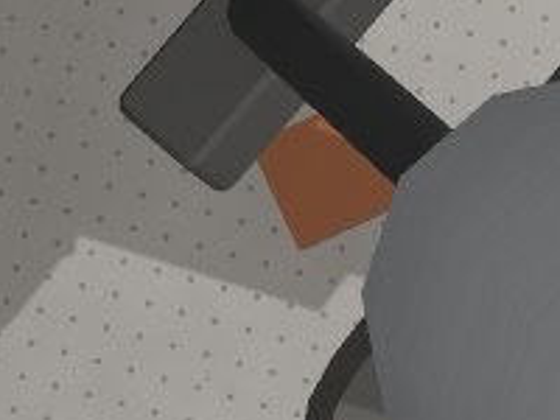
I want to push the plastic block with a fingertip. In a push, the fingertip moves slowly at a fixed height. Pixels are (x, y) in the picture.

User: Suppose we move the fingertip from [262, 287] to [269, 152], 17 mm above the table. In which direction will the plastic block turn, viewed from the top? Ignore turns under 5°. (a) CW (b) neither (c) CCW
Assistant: a
